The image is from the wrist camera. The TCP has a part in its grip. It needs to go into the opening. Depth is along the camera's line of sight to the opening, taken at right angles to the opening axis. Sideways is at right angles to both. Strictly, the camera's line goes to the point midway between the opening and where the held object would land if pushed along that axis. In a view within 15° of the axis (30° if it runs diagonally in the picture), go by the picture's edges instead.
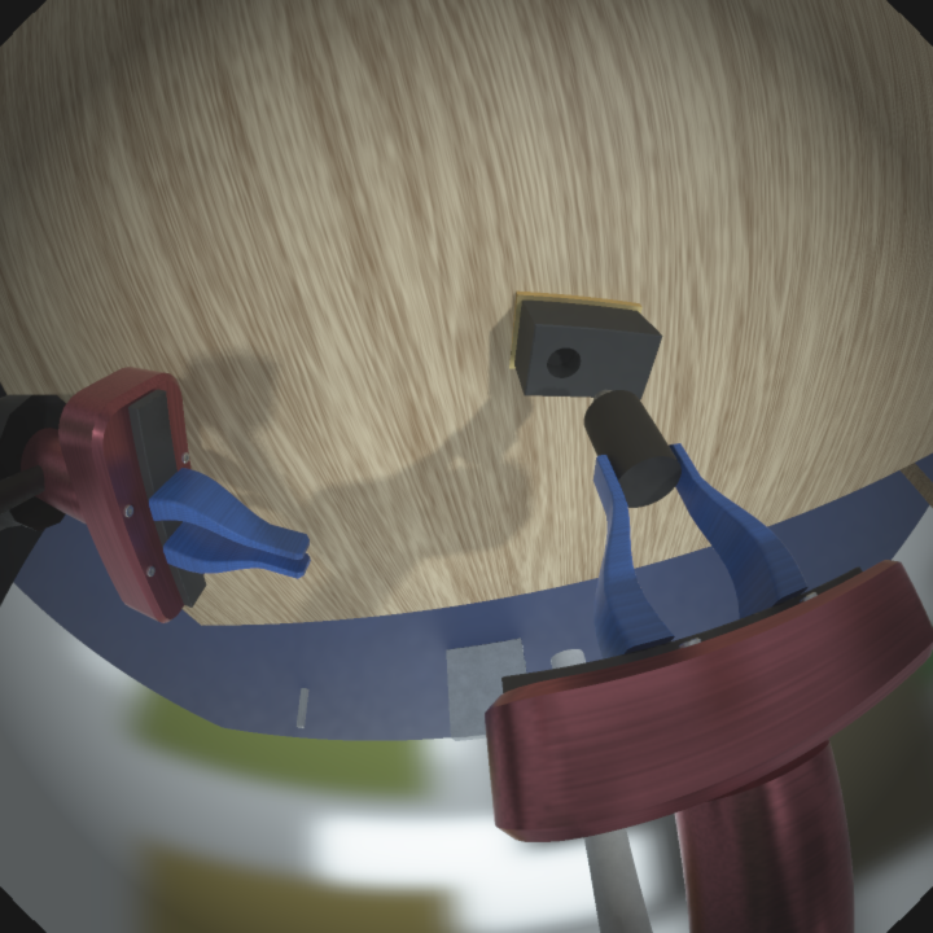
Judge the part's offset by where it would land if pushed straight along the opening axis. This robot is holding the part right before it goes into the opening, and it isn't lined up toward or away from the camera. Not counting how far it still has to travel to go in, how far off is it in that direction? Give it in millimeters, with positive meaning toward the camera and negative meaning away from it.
-9 mm
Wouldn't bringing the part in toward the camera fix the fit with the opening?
Yes
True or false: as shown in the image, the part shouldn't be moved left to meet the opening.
False
